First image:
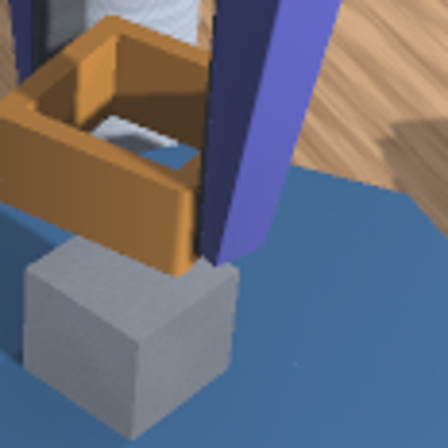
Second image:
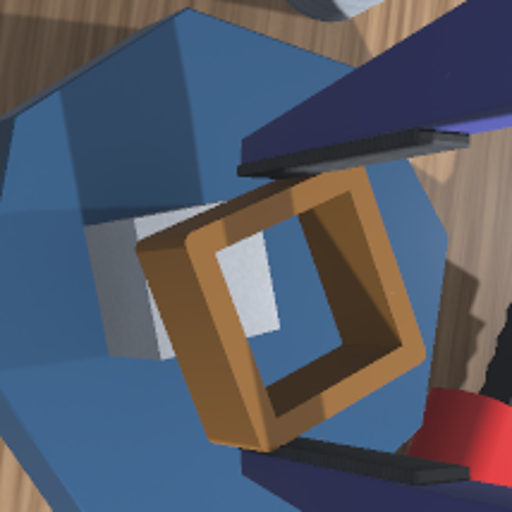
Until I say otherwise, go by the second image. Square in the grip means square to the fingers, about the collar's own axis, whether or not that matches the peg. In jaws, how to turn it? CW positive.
+23°

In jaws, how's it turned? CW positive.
-23°

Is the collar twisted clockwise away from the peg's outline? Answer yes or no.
No

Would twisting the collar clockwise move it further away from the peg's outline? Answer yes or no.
No

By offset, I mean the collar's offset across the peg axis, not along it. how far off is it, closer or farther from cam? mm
closer, 3.5 mm

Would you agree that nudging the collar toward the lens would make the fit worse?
Yes

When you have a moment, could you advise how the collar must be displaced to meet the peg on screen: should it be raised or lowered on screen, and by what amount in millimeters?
Raised, 4.1 mm

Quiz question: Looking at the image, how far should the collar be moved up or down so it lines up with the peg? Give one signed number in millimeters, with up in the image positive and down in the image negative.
+4.1 mm

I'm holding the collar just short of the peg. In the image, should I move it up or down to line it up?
up
